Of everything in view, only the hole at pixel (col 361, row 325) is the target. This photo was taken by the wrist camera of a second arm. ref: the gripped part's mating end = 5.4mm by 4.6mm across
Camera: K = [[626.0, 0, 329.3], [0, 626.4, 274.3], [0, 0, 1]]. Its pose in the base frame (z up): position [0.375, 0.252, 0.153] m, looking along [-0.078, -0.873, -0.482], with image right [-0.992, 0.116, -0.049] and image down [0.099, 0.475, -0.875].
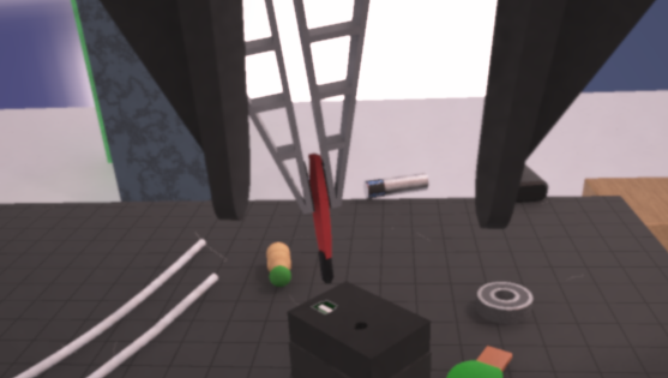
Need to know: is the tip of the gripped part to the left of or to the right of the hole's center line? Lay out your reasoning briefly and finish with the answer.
Lower end at [328, 282], hole at [361, 325]
Gap along the axis ≈ 8.9 mm
Pushed straight in, it lands at [330, 300]
Its miss has a component of 29.9 px left
Scale that way ≈ 2.43 px/mm
Offset = 29.9 / 2.43 = 12.3 mm
So: left
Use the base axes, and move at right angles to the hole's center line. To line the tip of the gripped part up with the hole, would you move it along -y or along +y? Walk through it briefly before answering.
Move right ≈ 12.3 mm, along [-0.99, 0.11, 0.00]
Move to the far side ≈ -20.0 mm, along [-0.11, -0.99, 0.00]
y: 12.3 × 0.11 + -20.0 × -0.99 = 21.2 mm
So: +y
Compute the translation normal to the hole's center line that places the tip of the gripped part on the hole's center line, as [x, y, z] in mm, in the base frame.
[-10.0, 21.2, 0.0]
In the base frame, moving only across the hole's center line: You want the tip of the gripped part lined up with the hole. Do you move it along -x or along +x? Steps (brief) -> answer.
Move right ≈ 12.3 mm, along [-0.99, 0.11, 0.00]
Move to the far side ≈ -20.0 mm, along [-0.11, -0.99, 0.00]
x: 12.3 × -0.99 + -20.0 × -0.11 = -10.0 mm
So: -x
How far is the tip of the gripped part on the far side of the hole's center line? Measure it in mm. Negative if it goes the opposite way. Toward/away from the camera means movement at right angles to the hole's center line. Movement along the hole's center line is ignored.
+20.0
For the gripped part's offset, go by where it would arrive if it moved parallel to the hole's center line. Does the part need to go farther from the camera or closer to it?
Closer to the camera, by 20.0 mm.
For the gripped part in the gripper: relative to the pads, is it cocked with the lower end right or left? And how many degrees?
4° left
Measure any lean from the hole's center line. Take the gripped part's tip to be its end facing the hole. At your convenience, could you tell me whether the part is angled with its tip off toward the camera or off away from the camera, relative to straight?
Toward
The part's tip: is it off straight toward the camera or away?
Toward, by 2°.
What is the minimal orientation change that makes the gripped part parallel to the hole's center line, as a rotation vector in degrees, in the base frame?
[-2, -3, 0]
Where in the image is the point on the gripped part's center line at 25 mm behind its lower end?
[322, 227]
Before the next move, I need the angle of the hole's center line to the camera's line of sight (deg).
56
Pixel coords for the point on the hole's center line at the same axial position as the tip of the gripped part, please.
[360, 306]
